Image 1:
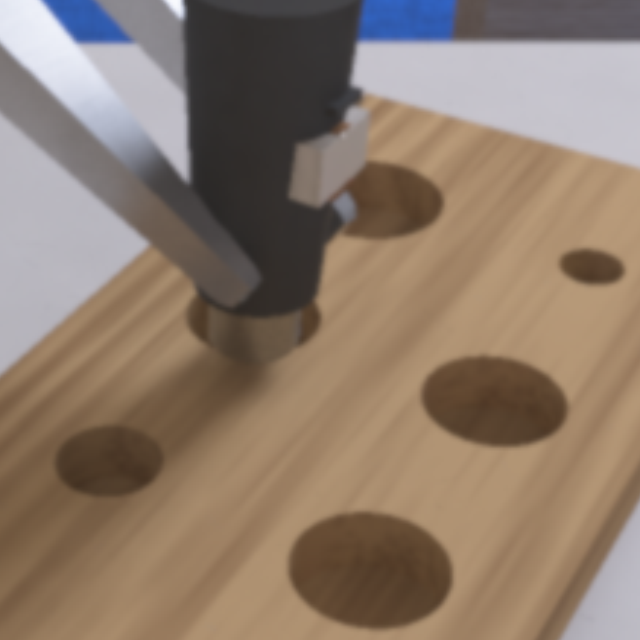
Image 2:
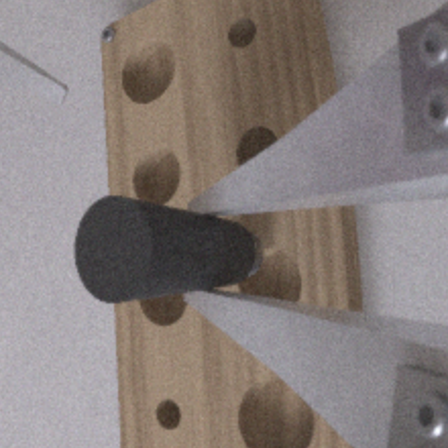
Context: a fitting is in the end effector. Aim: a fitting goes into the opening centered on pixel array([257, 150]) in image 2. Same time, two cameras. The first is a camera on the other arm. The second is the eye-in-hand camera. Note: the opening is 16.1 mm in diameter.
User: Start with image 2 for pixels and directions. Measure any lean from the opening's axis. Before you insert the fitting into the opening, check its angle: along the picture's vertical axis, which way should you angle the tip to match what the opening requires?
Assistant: Down

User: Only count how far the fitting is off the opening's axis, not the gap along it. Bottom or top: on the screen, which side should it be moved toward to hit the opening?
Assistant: top

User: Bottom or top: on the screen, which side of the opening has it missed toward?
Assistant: bottom

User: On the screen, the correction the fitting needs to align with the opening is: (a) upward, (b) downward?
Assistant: (a) upward
